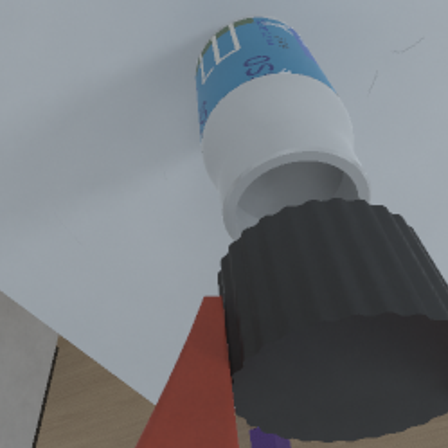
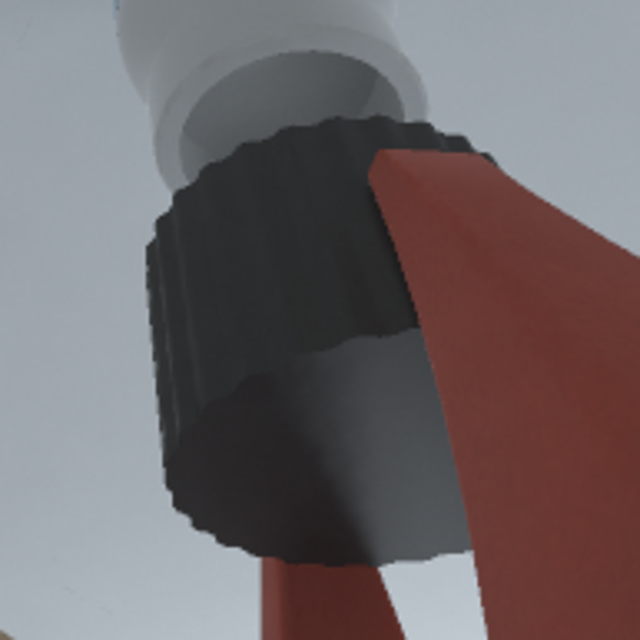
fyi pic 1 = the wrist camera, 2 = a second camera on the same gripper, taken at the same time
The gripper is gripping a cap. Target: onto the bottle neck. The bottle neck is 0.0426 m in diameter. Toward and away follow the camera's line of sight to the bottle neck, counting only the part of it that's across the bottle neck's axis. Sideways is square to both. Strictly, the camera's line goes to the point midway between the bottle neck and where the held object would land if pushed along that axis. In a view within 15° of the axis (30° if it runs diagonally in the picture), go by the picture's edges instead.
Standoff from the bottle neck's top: 23.8 mm
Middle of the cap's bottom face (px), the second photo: (326,256)
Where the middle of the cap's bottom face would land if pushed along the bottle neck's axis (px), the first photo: (295,211)
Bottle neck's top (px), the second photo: (290,142)
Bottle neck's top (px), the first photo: (296,210)
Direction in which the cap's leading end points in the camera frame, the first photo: [0.00, -0.63, 0.78]

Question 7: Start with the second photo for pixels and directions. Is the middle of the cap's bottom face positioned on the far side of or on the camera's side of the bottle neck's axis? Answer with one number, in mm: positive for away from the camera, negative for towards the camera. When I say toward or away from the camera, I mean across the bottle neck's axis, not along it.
-0.3
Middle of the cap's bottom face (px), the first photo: (315,274)
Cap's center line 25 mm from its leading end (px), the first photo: (346,368)
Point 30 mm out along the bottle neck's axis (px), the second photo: (339,294)
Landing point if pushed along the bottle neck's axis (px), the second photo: (289,141)
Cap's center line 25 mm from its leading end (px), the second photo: (382,429)
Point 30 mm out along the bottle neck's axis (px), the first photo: (323,293)
